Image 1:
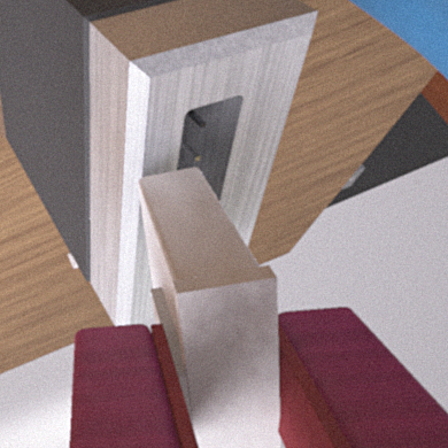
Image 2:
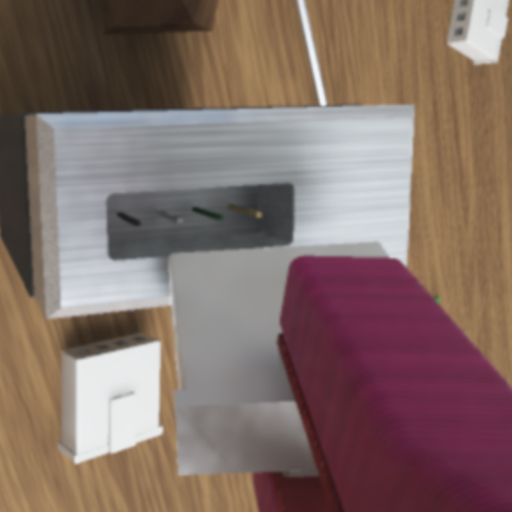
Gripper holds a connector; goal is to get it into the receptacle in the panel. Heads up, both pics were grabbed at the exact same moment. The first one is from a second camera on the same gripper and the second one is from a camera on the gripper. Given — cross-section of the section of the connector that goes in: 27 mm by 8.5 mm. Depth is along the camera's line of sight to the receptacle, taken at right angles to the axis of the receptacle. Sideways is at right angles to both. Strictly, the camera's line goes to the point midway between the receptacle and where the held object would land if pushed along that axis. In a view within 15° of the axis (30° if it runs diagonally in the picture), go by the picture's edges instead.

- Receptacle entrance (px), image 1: (200, 180)
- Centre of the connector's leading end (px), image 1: (177, 252)
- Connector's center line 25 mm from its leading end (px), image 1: (228, 380)
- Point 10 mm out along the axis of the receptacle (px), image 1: (241, 224)
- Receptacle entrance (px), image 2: (204, 220)
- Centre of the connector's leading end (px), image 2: (272, 274)
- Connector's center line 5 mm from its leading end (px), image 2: (280, 296)
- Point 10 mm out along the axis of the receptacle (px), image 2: (238, 232)
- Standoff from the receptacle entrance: 6.1 mm
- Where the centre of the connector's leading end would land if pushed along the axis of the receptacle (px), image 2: (250, 264)
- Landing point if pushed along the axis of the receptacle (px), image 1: (156, 225)

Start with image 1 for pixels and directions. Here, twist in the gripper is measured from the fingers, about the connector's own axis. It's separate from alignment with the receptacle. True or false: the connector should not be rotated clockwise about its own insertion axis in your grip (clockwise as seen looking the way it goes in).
False

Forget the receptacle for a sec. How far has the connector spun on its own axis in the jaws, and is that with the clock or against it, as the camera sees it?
5 degrees against the clock

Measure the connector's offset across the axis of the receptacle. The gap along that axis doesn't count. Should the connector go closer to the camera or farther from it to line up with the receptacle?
Closer

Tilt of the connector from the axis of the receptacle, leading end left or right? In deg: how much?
Right, 7°

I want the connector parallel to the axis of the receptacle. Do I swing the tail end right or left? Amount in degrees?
Right, 7°

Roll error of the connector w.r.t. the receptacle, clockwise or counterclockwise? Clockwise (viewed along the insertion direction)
Counterclockwise

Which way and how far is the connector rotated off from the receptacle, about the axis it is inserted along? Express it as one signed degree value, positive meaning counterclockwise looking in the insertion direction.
+5°

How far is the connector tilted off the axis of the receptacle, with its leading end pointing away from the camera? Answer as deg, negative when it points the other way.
+25

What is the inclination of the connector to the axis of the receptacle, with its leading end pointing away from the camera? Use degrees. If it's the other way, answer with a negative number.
+25
